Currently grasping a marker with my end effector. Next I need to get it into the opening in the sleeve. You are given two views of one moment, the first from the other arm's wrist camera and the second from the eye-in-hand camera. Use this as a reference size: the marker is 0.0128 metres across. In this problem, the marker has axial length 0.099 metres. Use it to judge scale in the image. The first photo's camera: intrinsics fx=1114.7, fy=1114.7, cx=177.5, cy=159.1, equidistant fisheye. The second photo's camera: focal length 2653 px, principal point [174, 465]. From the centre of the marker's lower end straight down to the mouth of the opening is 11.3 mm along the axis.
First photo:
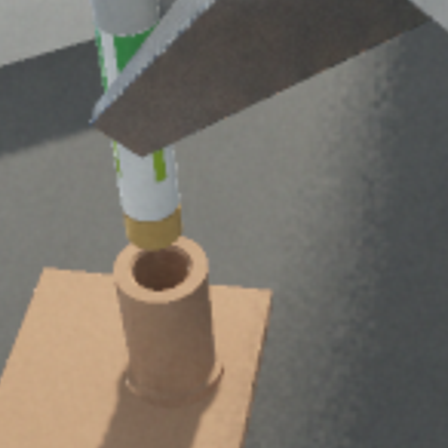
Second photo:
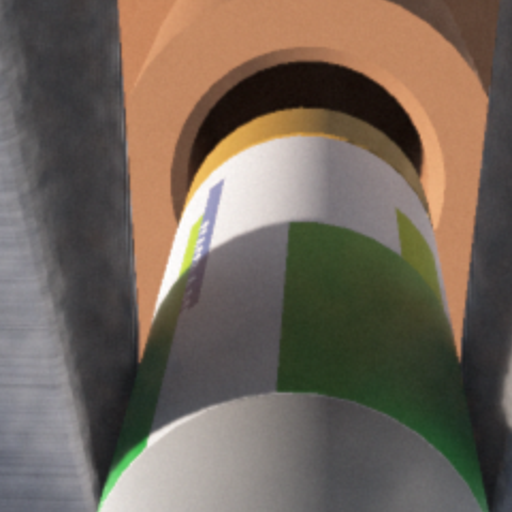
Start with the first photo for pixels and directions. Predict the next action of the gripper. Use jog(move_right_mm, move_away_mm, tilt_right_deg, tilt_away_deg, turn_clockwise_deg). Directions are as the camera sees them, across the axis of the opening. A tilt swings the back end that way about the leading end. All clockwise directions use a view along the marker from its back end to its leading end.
jog(0.3, 0.0, 0, 0, 0)
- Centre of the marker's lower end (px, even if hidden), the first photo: [154, 233]
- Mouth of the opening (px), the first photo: [160, 267]
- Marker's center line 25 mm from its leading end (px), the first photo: [143, 148]
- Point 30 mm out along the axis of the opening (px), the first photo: [147, 171]
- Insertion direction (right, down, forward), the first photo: [0.08, 0.75, 0.65]
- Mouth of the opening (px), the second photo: [307, 184]
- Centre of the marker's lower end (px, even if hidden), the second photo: [306, 228]
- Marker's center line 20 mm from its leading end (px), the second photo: [303, 314]
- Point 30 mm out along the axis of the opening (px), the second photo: [305, 303]
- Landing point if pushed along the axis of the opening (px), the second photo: [307, 189]
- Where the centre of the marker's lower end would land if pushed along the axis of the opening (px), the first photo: [159, 267]
